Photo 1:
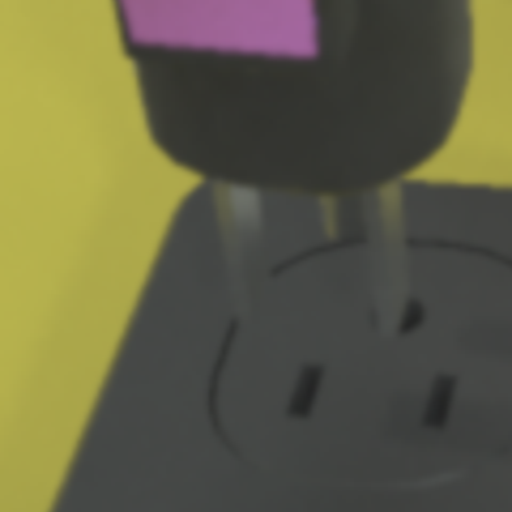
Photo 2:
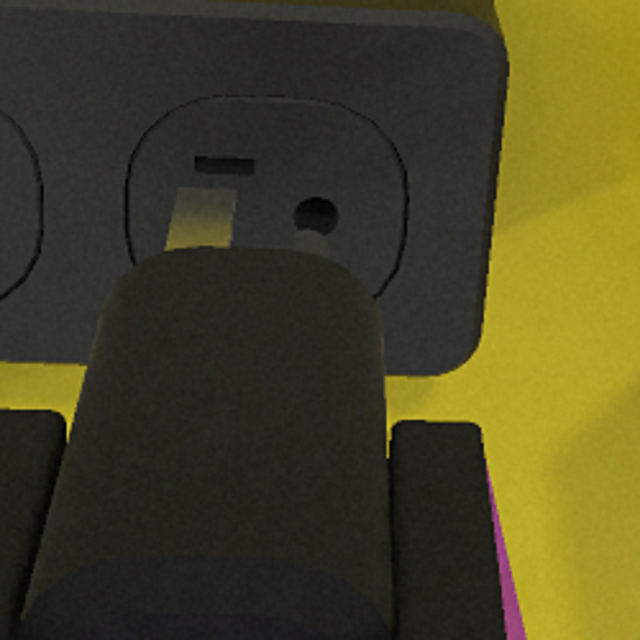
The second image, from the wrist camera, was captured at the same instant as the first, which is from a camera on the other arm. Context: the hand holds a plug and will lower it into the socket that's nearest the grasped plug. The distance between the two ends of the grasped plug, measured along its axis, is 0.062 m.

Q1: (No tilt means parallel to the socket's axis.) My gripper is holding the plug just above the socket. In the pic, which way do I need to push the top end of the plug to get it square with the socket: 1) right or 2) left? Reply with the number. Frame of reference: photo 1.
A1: 2
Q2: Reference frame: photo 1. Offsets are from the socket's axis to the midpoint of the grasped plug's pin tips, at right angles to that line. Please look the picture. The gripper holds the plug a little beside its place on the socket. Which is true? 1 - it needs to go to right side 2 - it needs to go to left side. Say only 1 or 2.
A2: 1
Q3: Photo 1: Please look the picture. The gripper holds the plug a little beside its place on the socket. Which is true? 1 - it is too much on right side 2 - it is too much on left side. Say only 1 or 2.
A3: 2
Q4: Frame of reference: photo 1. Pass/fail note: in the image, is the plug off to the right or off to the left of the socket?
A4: Off to the left
